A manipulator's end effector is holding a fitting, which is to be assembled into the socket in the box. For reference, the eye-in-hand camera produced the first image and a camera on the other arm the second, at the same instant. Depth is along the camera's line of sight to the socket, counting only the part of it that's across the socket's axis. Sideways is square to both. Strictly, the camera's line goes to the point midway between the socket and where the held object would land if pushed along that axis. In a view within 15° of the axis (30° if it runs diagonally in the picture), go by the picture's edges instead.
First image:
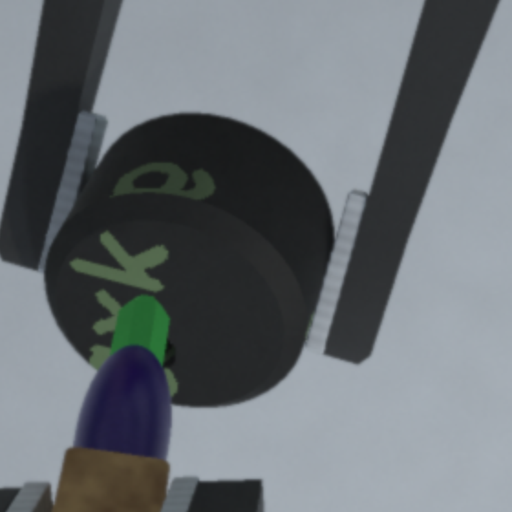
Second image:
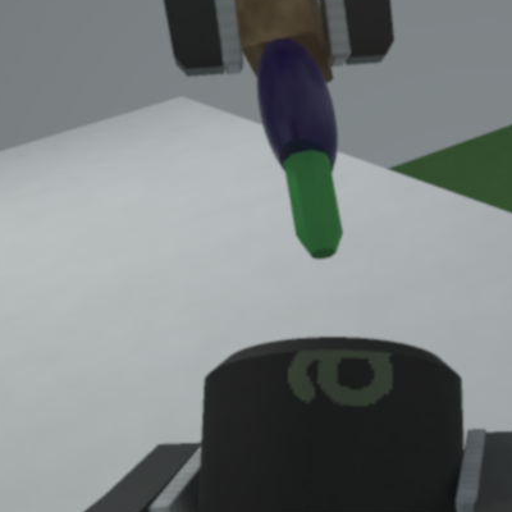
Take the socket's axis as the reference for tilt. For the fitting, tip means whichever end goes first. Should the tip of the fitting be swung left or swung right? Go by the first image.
It should be swung right.

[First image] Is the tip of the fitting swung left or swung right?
It's swung left.

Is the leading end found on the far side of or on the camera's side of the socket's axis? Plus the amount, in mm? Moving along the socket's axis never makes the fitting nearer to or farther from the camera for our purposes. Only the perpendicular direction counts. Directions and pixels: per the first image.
Camera's side, 15.5 mm

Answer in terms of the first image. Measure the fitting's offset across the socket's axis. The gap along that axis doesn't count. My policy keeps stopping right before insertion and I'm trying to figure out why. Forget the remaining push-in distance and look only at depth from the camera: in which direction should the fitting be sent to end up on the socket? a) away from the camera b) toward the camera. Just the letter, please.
a
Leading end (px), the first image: (145, 305)
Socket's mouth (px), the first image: (149, 350)
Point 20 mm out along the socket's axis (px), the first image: (93, 474)
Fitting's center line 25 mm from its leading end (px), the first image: (112, 494)
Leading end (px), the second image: (323, 254)
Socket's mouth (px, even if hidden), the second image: (358, 379)
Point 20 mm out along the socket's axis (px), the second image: (358, 231)
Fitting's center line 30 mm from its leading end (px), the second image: (283, 31)
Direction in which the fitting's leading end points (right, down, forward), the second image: [0.21, 0.93, -0.29]
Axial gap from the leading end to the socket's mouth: 10.6 mm
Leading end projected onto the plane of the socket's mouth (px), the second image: (322, 344)
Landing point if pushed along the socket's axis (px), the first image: (174, 245)
